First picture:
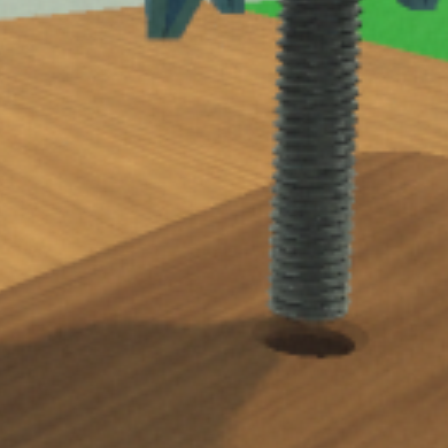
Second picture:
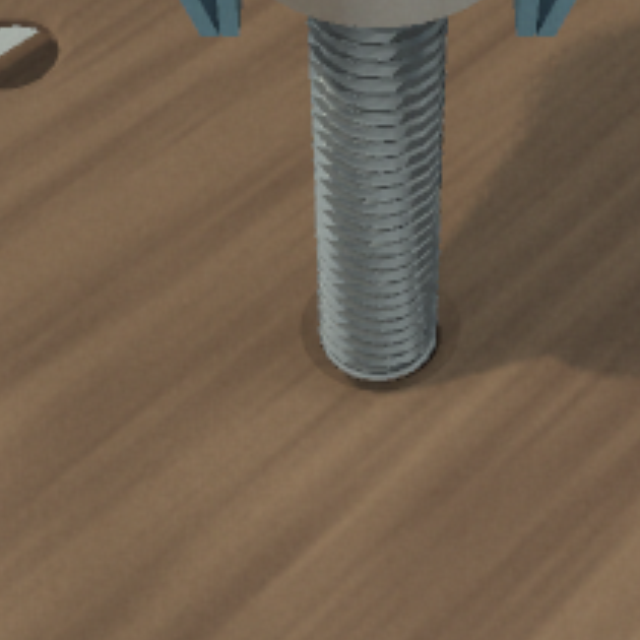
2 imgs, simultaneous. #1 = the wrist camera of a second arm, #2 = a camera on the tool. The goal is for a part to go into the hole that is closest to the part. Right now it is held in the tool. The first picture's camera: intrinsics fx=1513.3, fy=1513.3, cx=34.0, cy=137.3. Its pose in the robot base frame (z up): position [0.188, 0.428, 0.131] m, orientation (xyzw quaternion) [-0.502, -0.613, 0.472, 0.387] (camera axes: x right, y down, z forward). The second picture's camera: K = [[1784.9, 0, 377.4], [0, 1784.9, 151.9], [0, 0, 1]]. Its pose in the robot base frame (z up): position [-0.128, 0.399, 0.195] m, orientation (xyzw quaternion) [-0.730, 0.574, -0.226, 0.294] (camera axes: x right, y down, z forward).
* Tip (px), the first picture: (308, 309)
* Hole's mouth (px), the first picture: (310, 334)
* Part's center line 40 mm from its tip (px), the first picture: (318, 36)
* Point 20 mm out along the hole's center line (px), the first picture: (317, 200)
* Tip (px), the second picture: (377, 336)
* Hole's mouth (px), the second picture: (380, 325)
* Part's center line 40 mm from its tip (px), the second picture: (377, 50)
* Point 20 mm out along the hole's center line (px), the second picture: (379, 196)
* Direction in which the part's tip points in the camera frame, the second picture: [0.00, 0.68, 0.73]
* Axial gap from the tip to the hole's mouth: 3 mm
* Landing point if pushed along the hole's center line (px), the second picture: (378, 351)
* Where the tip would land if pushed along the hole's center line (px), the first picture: (307, 326)
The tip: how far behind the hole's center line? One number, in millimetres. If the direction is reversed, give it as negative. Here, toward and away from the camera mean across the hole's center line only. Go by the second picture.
-3
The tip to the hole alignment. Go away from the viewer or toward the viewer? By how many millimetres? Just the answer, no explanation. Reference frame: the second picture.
Away, 3 mm
